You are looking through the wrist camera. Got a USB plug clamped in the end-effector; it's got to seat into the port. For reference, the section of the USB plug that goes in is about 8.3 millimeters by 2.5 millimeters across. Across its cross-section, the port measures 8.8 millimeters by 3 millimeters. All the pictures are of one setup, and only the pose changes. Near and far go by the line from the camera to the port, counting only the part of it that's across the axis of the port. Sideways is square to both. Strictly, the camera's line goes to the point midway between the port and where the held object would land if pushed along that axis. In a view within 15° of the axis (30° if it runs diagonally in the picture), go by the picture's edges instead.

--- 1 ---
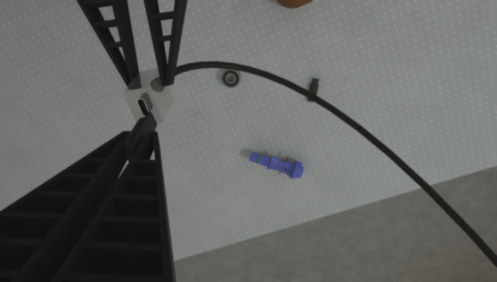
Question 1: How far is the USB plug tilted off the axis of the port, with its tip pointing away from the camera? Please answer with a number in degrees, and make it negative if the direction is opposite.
0
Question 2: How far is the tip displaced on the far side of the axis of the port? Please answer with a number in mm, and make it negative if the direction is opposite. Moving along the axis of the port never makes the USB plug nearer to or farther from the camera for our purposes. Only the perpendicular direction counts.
+1.7
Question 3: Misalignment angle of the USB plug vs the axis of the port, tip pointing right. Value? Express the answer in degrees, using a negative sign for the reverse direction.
0
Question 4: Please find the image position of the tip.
(152, 118)

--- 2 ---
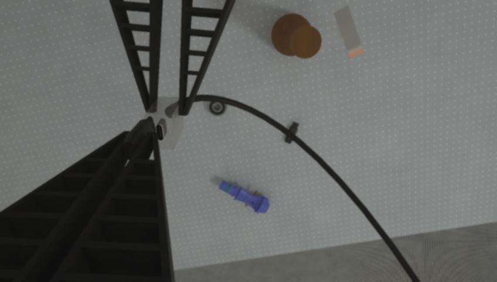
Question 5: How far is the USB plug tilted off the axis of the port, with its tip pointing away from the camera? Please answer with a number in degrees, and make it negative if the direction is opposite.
+5
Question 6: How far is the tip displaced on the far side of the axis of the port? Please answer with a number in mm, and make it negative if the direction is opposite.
-3.8
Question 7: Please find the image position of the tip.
(152, 124)

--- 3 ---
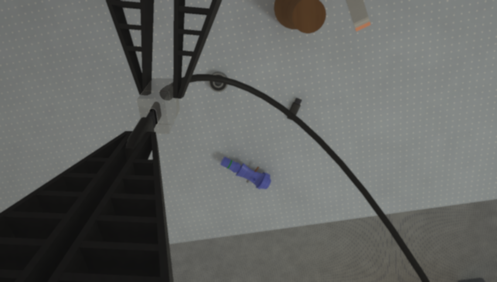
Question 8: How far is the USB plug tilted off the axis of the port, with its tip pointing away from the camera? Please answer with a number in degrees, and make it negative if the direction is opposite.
0
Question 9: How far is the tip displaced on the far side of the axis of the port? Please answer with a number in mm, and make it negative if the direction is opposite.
0.0
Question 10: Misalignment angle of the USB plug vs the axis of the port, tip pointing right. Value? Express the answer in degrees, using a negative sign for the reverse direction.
0
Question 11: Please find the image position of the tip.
(152, 118)

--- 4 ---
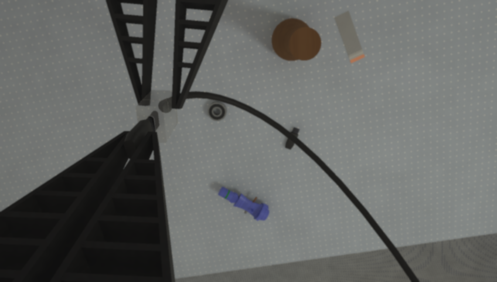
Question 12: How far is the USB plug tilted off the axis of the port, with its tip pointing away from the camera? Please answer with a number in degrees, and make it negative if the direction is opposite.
+6
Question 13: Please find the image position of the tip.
(151, 125)

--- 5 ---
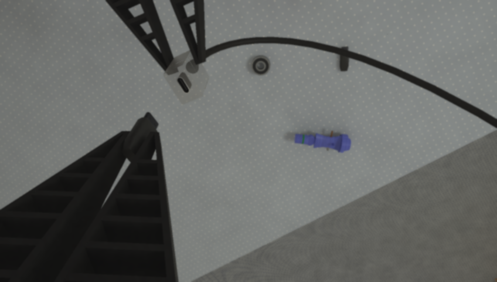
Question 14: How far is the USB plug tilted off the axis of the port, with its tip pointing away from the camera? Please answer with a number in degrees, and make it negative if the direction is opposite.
0
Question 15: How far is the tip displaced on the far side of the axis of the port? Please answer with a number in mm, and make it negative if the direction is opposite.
+12.1
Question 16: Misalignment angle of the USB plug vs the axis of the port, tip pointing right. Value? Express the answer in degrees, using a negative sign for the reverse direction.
0
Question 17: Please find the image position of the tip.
(152, 118)

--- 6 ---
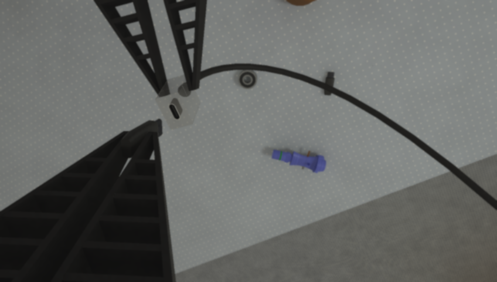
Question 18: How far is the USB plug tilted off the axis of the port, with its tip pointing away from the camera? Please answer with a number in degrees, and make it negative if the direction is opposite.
+8
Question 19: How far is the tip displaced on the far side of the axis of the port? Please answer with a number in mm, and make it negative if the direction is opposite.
+2.6
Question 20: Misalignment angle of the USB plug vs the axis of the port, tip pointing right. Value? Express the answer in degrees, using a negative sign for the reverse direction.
+15
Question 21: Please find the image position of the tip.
(160, 127)
